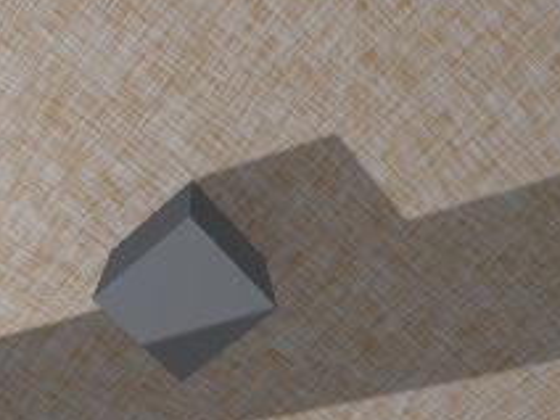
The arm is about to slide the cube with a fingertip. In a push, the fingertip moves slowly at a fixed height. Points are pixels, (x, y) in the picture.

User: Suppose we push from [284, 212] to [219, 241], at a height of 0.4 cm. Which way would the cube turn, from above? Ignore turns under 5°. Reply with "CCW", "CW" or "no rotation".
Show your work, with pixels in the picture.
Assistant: In the picture, it goes mostly left.
The center of mass is at [187, 277]. Projected to the push's height, it's at [188, 258].
The push's line passes through the center of mass.
Pushing left, through the center of mass, slides it with almost no turn.
Answer: no rotation
